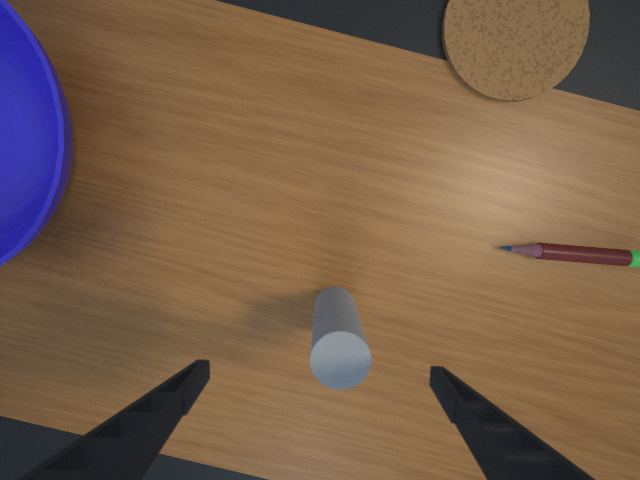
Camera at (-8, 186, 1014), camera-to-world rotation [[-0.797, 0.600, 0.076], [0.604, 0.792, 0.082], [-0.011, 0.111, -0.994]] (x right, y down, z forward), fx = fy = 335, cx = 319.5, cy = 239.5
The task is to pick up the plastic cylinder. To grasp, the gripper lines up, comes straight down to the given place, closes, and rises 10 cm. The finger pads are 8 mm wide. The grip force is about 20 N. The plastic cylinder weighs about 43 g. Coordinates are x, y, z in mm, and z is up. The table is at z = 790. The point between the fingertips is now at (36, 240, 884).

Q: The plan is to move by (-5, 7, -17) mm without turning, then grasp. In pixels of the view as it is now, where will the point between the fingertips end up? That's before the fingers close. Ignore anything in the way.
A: (336, 358)

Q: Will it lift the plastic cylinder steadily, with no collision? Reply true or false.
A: true

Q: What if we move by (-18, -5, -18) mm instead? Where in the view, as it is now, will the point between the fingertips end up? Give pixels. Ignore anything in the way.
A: (344, 322)

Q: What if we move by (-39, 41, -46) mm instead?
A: (421, 346)
